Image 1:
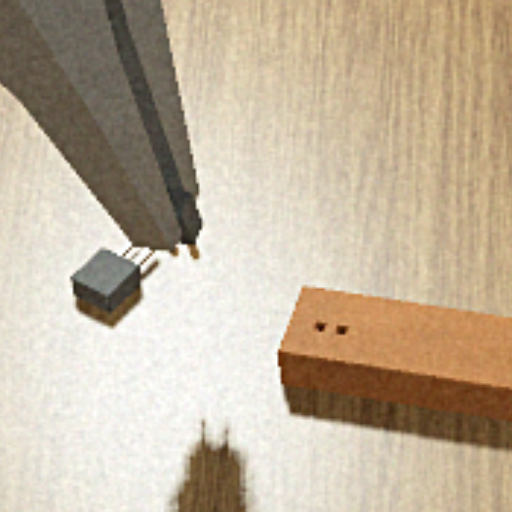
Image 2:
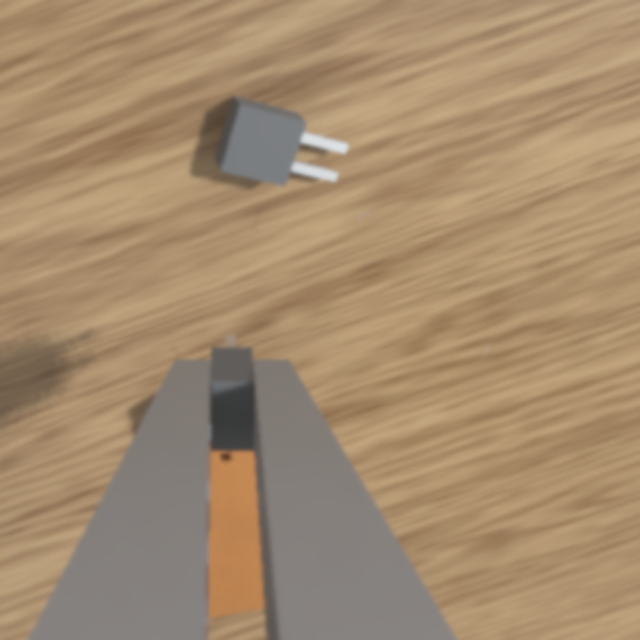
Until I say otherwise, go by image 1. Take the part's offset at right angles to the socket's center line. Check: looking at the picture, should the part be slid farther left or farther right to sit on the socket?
Farther right
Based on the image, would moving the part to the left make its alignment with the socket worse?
Yes
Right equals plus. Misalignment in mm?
-29.7 mm
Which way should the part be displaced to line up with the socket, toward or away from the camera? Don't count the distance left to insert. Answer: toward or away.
toward
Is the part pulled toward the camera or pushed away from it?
pushed
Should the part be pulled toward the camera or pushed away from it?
pulled
